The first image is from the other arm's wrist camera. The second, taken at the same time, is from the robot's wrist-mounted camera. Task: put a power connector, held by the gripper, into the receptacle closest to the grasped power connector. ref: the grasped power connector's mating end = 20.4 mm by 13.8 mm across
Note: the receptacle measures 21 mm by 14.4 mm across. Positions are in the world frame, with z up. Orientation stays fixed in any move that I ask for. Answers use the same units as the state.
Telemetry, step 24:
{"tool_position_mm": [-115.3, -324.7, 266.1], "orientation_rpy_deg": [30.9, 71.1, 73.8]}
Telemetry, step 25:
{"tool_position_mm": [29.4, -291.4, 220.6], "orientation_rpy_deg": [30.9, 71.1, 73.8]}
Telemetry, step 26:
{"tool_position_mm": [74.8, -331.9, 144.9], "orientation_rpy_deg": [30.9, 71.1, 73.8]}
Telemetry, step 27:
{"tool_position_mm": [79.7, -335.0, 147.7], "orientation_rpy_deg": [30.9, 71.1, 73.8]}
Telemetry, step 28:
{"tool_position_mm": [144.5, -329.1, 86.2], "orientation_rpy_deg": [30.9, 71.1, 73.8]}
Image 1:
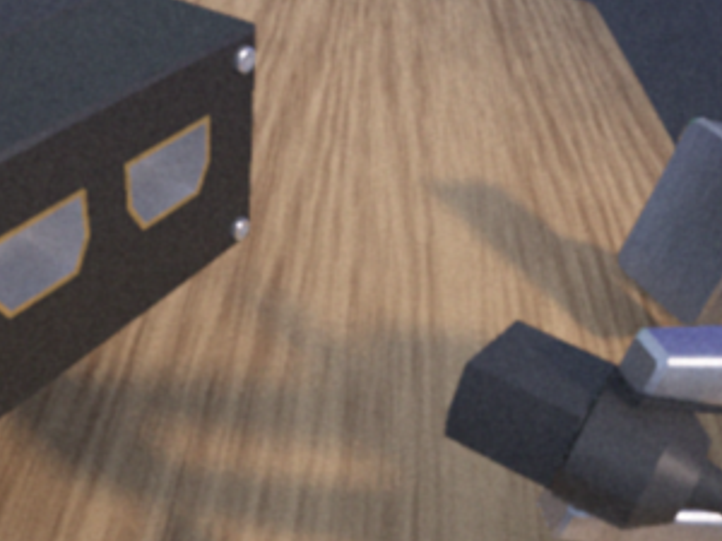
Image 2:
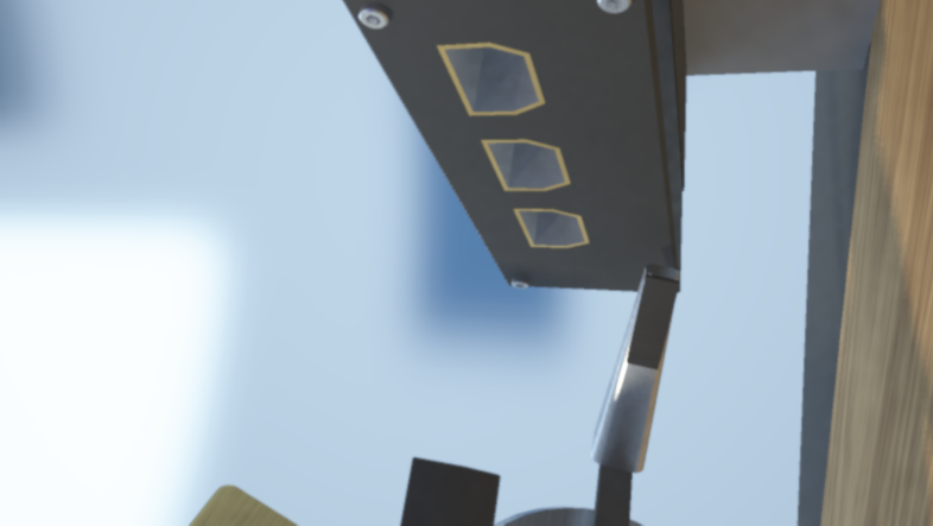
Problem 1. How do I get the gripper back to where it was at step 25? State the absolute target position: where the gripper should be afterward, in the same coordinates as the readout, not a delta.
[29.4, -291.4, 220.6]
